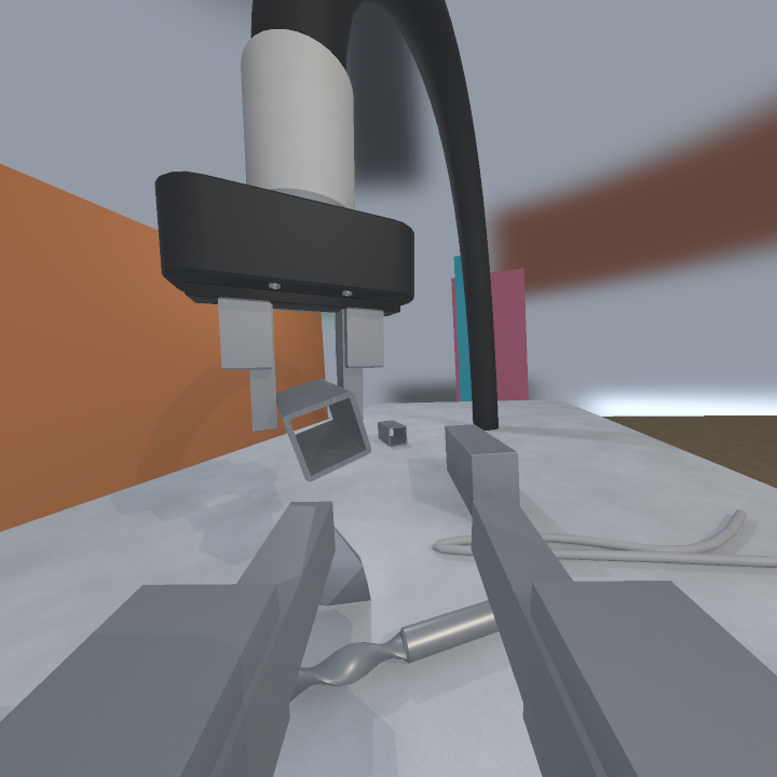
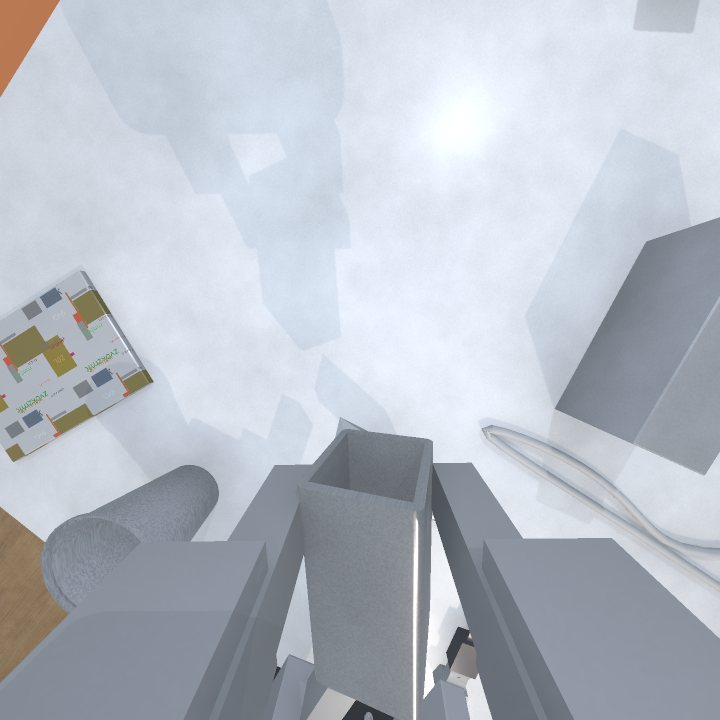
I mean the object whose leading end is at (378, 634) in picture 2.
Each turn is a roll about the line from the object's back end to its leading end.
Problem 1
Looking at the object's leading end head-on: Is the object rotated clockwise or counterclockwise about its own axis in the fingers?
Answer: counterclockwise
